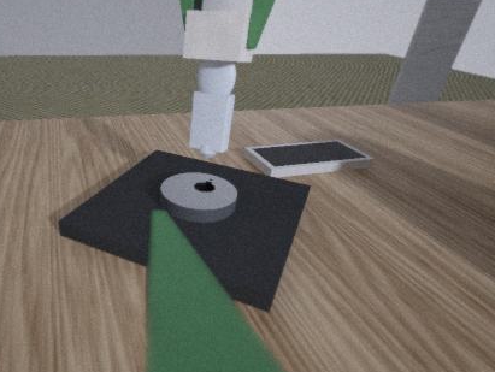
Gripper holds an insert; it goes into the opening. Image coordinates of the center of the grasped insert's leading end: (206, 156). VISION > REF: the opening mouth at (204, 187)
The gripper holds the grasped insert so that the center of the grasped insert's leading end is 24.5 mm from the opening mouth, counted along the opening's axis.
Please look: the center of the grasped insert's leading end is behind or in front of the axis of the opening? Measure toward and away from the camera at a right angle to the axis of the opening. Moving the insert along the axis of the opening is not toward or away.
in front

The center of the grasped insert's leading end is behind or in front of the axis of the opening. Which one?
in front

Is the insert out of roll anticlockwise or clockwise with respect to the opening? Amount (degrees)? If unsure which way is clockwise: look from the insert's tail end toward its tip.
0.0 degrees

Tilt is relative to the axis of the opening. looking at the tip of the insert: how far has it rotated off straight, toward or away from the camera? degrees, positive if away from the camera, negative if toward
-8.2°

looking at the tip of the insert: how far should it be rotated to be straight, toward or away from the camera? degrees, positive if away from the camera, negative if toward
+8.2°
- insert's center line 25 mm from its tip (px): (211, 115)
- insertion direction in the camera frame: [-0.03, 0.84, 0.55]
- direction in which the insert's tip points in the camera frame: [-0.06, 0.90, 0.42]
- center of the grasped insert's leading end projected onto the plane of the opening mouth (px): (202, 190)
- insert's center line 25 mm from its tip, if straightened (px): (211, 117)
